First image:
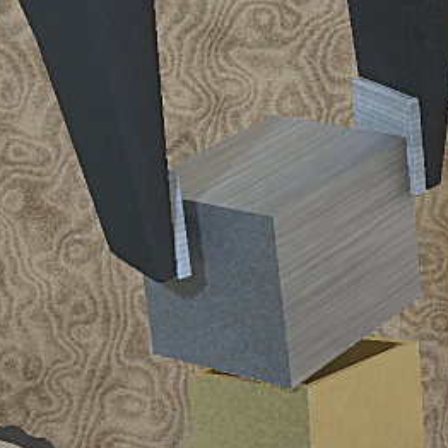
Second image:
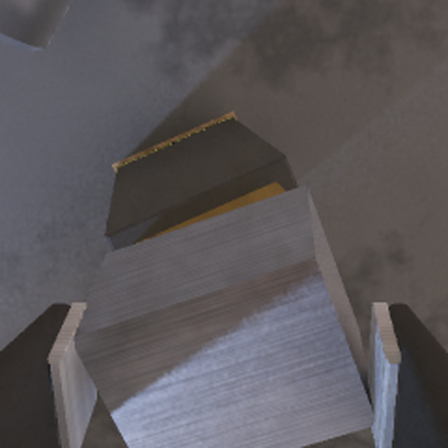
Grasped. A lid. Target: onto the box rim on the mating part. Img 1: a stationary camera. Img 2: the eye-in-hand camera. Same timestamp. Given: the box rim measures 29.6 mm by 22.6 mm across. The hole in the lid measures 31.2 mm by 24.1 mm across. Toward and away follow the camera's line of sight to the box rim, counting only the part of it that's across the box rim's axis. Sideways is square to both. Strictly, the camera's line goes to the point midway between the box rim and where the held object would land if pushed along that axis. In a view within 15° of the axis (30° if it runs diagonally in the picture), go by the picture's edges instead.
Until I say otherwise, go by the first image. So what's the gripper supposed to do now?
Tilt the lid's back end 2 deg right and 13 deg away from the camera, pivoting on its leading end. Move the lid 2 mm right and 1 mm toward the camera. Then slide it straight on.
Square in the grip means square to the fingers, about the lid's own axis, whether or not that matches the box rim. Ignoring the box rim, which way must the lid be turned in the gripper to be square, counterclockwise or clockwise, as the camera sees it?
It must be turned clockwise in the gripper.
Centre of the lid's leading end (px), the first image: (290, 325)
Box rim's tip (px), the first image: (306, 357)
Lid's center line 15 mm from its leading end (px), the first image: (281, 237)
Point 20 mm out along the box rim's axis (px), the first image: (297, 231)
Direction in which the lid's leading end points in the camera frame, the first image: [0.06, 0.94, 0.33]
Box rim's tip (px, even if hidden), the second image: (238, 294)
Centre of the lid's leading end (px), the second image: (235, 291)
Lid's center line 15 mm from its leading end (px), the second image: (231, 336)
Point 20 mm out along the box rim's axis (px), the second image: (254, 332)
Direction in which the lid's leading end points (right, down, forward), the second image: [0.01, -0.45, 0.89]
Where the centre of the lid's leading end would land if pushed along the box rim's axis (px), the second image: (232, 283)
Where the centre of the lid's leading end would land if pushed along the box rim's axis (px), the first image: (292, 356)
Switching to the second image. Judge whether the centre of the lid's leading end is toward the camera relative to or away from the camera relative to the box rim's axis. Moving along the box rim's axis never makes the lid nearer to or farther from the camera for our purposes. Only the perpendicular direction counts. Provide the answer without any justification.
Toward
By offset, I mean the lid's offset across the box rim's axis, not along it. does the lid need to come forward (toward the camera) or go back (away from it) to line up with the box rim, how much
back, 2 mm
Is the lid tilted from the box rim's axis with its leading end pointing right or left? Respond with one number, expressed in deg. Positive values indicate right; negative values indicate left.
12
